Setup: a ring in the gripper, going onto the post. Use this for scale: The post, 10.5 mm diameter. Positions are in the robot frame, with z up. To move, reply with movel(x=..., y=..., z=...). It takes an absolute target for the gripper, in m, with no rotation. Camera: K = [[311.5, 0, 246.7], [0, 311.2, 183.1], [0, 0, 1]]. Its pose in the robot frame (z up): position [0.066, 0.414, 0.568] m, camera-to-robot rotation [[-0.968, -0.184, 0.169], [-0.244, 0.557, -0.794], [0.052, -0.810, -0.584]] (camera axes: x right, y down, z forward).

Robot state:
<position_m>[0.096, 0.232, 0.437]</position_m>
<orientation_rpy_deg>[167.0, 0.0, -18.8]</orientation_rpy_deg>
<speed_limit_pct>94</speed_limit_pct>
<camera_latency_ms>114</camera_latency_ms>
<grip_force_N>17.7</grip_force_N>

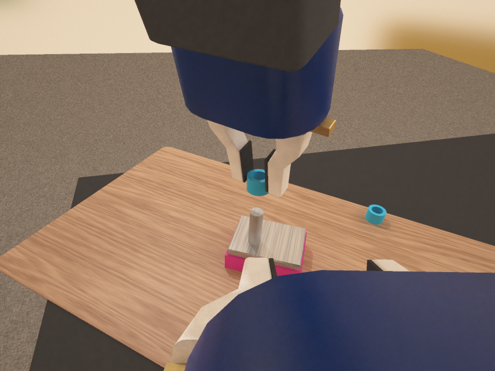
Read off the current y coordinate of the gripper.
0.232
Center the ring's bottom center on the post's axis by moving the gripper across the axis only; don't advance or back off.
movel(x=0.095, y=0.234, z=0.437)
